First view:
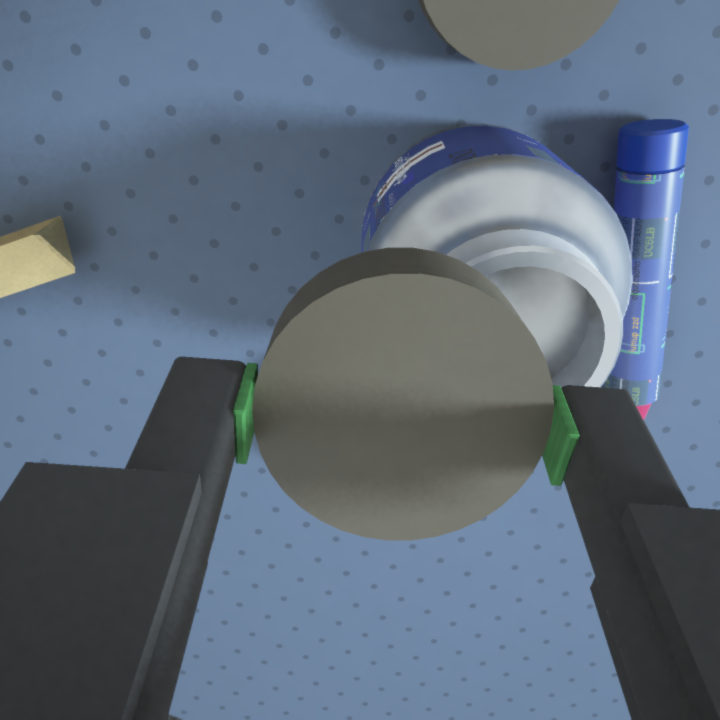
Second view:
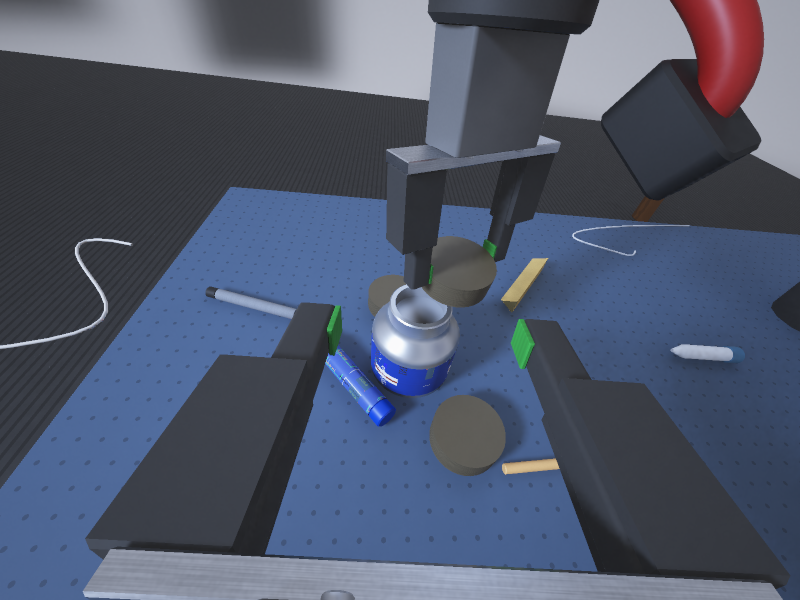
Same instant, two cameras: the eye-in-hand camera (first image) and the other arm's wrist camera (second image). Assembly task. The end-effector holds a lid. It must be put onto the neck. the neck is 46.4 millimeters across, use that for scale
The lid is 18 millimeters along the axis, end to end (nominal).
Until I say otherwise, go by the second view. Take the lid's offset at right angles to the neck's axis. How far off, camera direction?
19.7 mm too far from the camera.
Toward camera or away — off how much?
19.7 mm away from the camera.
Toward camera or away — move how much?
19.7 mm toward the camera.
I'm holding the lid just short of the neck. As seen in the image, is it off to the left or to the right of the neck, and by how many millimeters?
To the right, 18.1 mm
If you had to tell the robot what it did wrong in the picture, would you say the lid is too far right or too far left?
I'd say it's too far right.
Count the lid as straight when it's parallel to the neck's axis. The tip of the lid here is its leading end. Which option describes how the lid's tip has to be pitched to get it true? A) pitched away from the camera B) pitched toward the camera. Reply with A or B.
B
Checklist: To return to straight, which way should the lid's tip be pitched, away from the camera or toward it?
The tip should be pitched 5° toward the camera.
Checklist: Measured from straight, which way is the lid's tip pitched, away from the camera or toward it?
The tip is pitched 5° away from the camera.
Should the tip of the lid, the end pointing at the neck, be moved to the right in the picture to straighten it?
Yes
